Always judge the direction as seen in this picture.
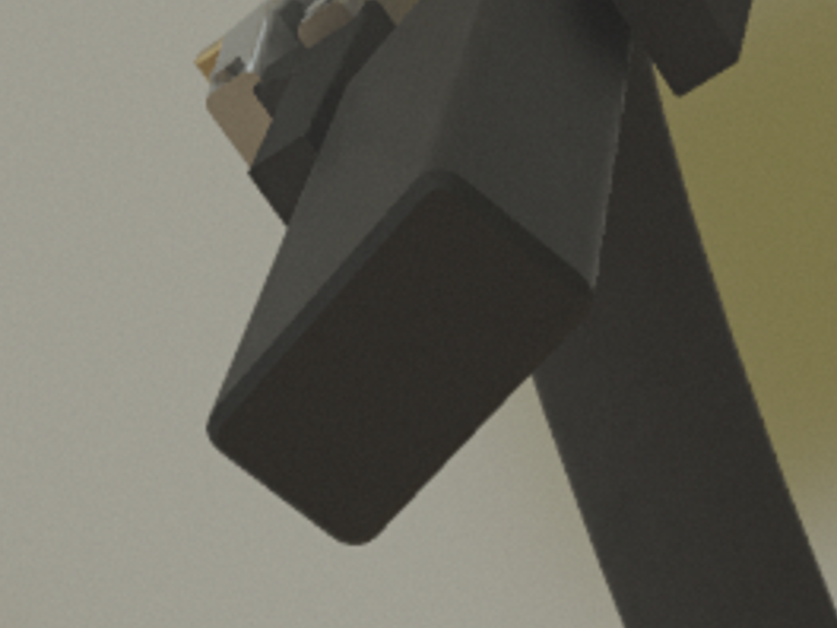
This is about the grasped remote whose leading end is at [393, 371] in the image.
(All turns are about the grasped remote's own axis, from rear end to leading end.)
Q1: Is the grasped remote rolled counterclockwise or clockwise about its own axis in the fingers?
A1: Counterclockwise
